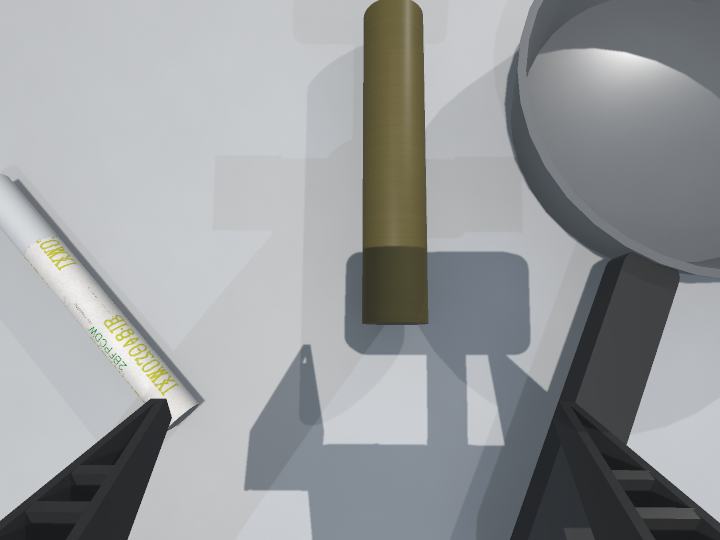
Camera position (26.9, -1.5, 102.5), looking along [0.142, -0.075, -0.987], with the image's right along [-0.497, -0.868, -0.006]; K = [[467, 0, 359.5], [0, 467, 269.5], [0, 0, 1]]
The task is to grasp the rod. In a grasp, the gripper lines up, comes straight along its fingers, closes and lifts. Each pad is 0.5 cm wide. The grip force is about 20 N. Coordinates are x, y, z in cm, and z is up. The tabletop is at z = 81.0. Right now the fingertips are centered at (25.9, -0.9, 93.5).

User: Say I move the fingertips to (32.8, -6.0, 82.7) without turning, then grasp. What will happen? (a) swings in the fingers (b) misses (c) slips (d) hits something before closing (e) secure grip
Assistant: e
